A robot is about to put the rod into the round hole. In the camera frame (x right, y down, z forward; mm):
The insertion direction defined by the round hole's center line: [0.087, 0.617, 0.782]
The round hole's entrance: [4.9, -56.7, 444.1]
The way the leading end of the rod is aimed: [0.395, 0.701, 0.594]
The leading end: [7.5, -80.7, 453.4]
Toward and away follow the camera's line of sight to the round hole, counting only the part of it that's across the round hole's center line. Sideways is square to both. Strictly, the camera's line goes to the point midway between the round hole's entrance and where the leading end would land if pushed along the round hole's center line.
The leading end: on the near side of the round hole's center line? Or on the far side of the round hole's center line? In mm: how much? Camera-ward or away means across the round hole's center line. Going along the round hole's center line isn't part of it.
Far side, 24 mm

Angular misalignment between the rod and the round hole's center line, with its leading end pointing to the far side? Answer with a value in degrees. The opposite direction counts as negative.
-12

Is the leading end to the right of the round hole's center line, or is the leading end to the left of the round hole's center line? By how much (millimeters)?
Right, 5 mm

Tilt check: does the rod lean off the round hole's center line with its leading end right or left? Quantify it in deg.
Right, 18 degrees
